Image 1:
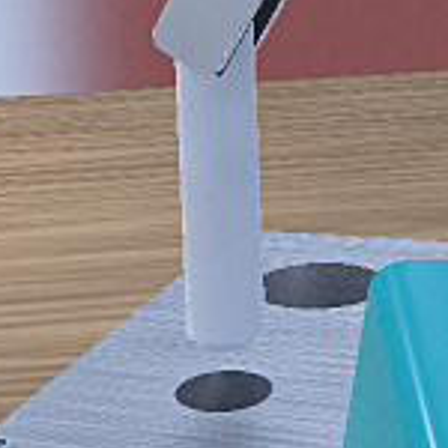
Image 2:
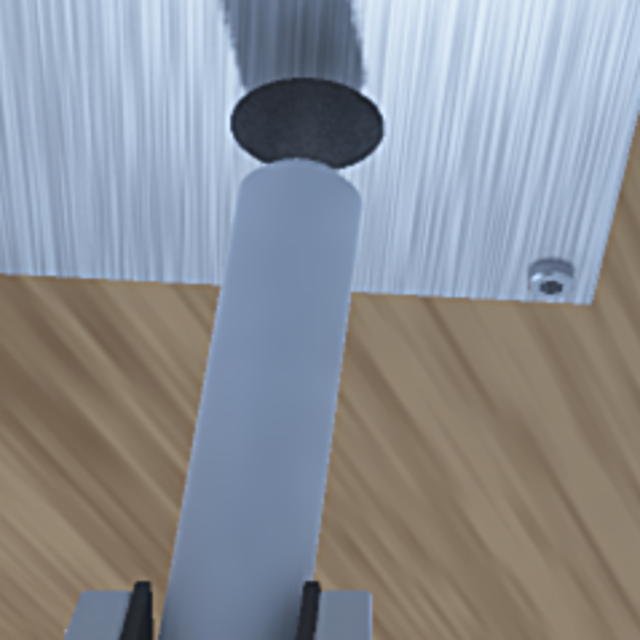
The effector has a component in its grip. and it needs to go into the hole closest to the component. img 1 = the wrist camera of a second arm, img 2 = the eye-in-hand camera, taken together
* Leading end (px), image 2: (302, 184)

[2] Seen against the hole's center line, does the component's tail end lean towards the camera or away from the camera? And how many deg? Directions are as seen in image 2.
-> Away, 0.7°
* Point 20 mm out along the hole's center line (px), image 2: (298, 284)
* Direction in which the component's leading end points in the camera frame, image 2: [0.08, -0.77, 0.64]
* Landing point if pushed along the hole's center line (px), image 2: (306, 121)

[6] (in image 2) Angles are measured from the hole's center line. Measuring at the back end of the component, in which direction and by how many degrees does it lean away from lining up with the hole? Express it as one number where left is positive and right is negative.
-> +4.4°
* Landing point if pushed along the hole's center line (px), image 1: (229, 390)
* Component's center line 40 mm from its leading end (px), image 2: (247, 536)
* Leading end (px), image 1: (226, 343)

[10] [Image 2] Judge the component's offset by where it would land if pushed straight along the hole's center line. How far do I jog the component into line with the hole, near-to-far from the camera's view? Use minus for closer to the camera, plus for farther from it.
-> +0.9 mm
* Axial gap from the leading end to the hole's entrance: 8.3 mm
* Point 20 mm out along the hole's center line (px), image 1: (217, 276)
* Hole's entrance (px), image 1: (224, 390)
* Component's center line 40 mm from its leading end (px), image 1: (216, 104)
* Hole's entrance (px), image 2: (307, 126)

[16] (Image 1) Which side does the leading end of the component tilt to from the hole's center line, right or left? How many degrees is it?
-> Left, 1.1°
